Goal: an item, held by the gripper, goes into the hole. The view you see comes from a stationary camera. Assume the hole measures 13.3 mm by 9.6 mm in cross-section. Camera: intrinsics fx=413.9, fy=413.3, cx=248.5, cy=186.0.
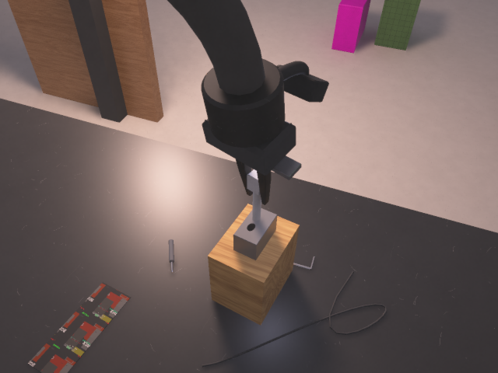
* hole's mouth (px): [251, 227]
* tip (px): [256, 217]
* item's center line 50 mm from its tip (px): [257, 189]
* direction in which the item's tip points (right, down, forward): [-0.01, 0.71, 0.70]
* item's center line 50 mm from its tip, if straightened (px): [257, 189]
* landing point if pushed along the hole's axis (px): [256, 218]
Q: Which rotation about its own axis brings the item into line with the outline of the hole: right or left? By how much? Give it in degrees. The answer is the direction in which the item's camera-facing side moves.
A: Can't tell exactly from this view: probably between 6° right and 36° right. A closer look or another angle would help.
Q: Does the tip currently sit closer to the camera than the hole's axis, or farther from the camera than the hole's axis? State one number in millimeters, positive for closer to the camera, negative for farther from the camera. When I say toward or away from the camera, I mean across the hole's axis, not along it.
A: -14.0
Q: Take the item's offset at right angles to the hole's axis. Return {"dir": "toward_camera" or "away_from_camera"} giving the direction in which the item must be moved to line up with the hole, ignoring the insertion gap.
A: {"dir": "toward_camera"}
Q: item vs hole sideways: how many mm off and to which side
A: 6.1 mm, right
